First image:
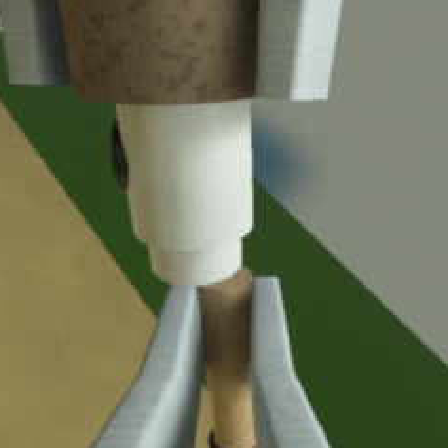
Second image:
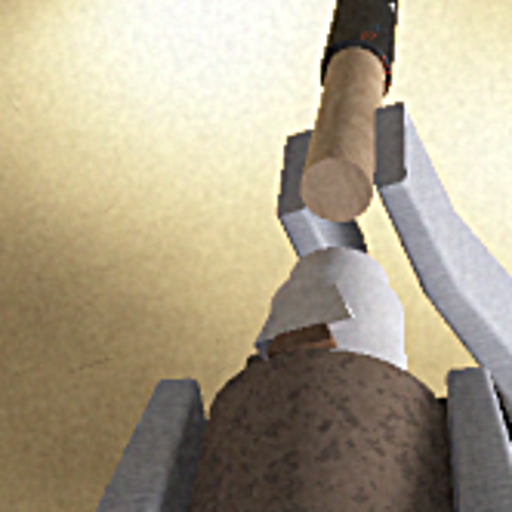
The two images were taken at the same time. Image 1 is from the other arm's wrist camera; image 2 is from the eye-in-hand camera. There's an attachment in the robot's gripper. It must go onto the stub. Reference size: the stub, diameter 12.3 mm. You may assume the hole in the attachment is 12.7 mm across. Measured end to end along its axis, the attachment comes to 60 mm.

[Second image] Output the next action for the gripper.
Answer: Tilt the attachment's back end 3° left, pivoting on its leading end. Shift the attachment 3 mm left and 13 mm toward the camera. Then guide it straight on.
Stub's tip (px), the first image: (224, 276)
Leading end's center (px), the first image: (197, 264)
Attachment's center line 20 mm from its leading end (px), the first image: (188, 164)
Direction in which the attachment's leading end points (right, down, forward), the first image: [0.01, 0.89, 0.45]
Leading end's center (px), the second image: (338, 286)
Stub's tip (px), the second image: (336, 191)
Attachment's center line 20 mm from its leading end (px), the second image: (333, 369)
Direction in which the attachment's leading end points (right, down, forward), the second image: [-0.01, -0.68, 0.73]
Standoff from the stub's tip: 9 mm
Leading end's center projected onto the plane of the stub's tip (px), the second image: (343, 255)
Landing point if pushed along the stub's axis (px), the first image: (201, 305)

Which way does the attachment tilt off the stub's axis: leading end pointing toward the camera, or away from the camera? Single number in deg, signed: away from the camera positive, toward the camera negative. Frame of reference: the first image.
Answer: 3

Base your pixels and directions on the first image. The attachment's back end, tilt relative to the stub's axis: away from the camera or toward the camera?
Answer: Toward
